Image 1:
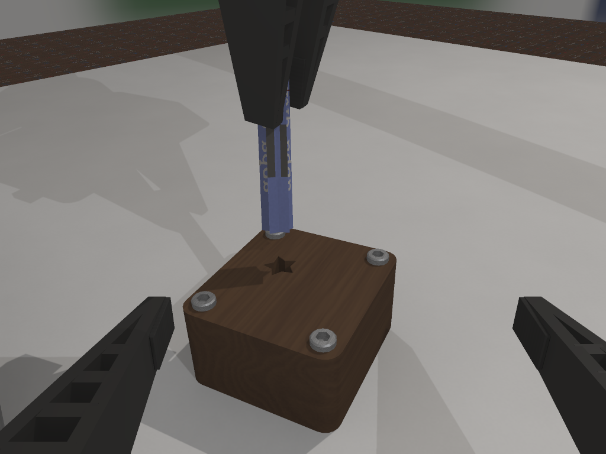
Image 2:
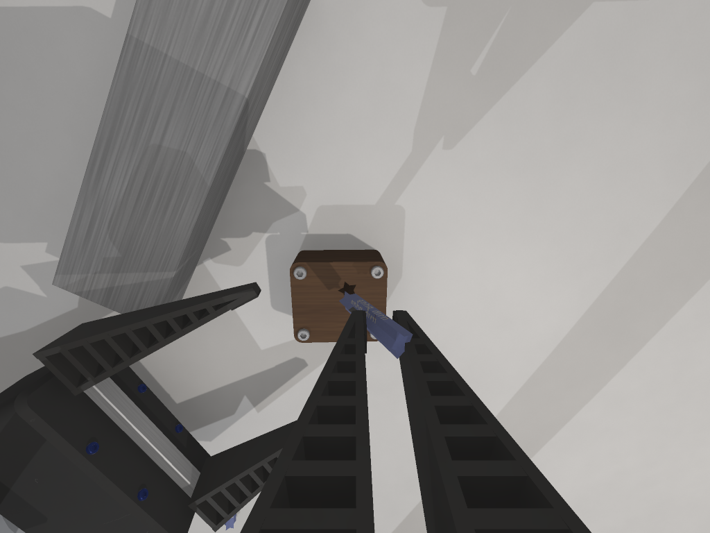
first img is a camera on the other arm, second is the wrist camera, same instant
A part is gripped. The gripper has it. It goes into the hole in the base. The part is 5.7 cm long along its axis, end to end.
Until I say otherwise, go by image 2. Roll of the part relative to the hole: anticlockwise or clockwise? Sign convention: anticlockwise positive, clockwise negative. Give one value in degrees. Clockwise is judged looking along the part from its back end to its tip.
0

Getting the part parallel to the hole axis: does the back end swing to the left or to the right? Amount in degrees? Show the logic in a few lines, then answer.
Tip at (348, 299)
50 mm back along its center line: (391, 336)
If it were straight, that would be at (351, 359)
The difference has a component of 41.8 px to the right
At about 2.98 px/mm, that's 41.8 / 2.98 = 14.0 mm
Its back end leans asin(14.0 / 50) = 16° that way, so its tip points to the left
Final answer: 16 degrees left

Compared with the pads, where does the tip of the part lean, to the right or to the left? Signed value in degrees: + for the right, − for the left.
-18

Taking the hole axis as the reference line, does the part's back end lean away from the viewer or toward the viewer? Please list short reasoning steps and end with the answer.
Tip at (348, 299)
50 mm back along its center line: (391, 336)
If it were straight, that would be at (351, 359)
The difference has a component of 16.3 px toward the viewer
At about 2.61 px/mm, that's 16.3 / 2.61 = 6.2 mm
Its back end leans asin(6.2 / 50) = 7° that way, so its tip points away from the viewer
Final answer: toward
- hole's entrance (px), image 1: (280, 265)
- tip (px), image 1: (278, 230)
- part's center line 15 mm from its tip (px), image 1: (276, 178)
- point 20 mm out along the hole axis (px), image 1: (277, 207)
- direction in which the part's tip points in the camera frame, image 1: [0.02, 0.97, 0.22]
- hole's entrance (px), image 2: (347, 290)
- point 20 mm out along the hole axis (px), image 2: (348, 306)
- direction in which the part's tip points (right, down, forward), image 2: [-0.31, -0.15, 0.94]
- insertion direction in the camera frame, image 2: [-0.04, -0.30, 0.95]
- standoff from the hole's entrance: 12.6 mm
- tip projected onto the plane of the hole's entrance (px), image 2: (347, 290)
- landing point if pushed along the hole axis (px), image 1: (280, 265)
